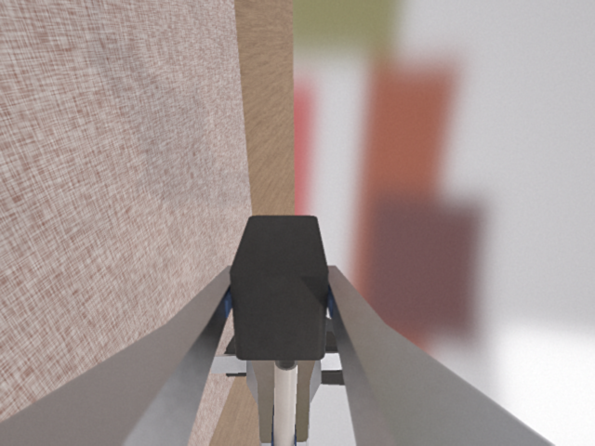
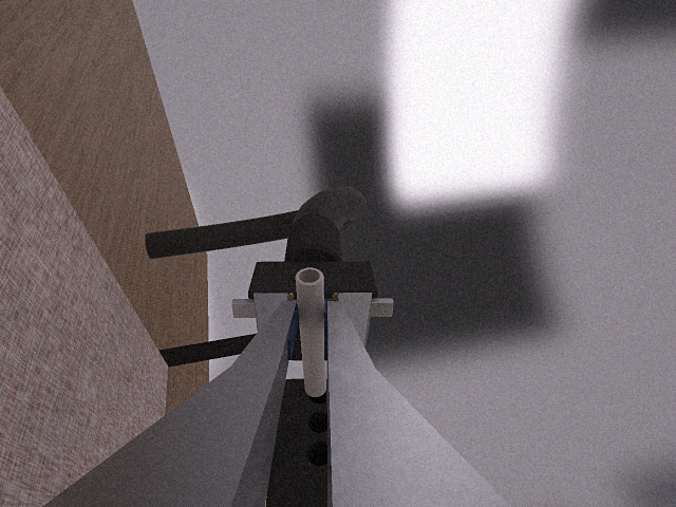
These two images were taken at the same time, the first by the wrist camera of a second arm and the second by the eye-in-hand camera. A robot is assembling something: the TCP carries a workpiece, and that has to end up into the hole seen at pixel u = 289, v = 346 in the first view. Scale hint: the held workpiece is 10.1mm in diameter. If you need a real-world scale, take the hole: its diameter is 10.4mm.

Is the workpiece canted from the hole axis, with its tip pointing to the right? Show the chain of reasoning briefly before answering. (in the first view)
Tip at [286, 362]
50 mm back along its center line: [283, 443]
If it were straight, that would be at [286, 441]
The difference has a component of 3.1 px to the left
At about 2.02 px/mm, that's 3.1 / 2.02 = 1.5 mm
Its back end leans asin(1.5 / 50) = 2° that way, so its tip points to the right
So: yes
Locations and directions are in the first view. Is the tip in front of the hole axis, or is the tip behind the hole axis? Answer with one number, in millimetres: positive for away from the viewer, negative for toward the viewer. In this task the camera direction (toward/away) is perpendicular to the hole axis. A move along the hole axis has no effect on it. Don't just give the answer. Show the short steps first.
The first view: tip at [286, 362], hole at [289, 346]
The second view: tip at [315, 387], hole at [318, 393]
Let g be the gap along the axis, d the offset away from the first view's camera, and s the offset to the right in the first view
s ≈ -1.5 mm
In the first view it looks 6.6 mm out along the axis: 0.76 g - 0.65 d = 6.6
In the second view it looks 2.8 mm out along the axis: 0.53 g - 0.84 d = 2.8
Solving: g = 12.7 mm, d = 4.7 mm
So: 4.7
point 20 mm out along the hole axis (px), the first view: [289, 382]
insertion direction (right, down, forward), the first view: [0.00, -0.93, -0.36]
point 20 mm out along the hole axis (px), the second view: [319, 369]
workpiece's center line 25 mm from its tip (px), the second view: [313, 352]
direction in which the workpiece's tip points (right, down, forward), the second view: [0.01, 0.80, 0.60]
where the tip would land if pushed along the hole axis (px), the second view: [315, 402]
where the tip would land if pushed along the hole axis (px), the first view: [286, 338]
